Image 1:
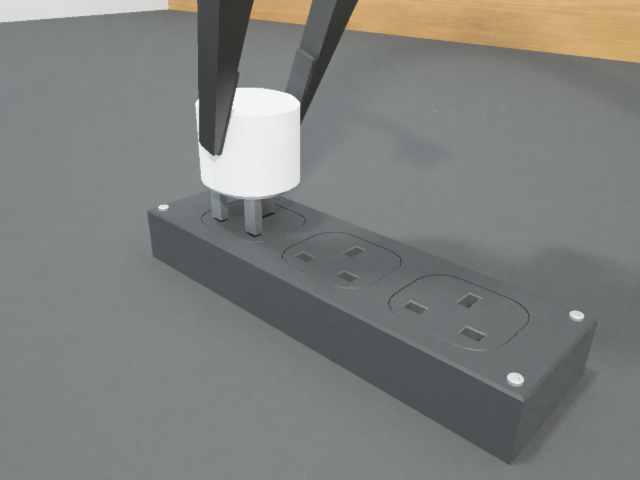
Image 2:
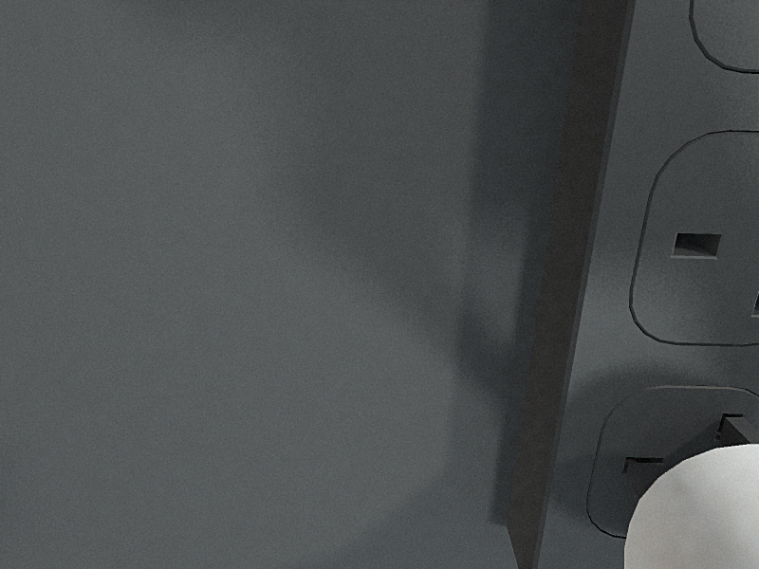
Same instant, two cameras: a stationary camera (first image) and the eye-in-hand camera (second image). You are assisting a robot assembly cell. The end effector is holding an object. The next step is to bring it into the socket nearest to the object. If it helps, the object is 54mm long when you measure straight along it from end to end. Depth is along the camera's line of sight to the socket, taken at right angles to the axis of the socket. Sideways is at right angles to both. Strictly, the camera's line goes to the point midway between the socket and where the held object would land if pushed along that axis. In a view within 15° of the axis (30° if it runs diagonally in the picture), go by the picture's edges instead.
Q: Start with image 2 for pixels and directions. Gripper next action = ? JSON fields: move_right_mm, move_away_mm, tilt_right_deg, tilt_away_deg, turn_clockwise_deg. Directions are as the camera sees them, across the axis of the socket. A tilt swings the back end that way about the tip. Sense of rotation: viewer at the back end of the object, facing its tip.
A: {"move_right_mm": 0.1, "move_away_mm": -0.2, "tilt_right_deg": 0, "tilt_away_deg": 0, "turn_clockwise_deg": 1}
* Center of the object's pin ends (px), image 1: (252, 218)
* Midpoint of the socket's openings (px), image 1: (253, 219)
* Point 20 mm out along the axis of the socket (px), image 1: (251, 177)
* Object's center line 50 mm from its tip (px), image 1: (248, 107)
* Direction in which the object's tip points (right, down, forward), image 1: [-0.02, 0.89, 0.45]
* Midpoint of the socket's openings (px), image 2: (676, 467)
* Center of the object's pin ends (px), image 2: (676, 468)
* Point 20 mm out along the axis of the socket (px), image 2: (728, 537)
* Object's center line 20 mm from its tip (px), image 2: (729, 538)
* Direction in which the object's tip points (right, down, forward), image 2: [0.00, -0.36, 0.93]
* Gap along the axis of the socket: 0.000 m
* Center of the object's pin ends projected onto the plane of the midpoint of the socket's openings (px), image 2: (676, 468)
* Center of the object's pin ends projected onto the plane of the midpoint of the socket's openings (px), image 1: (252, 218)
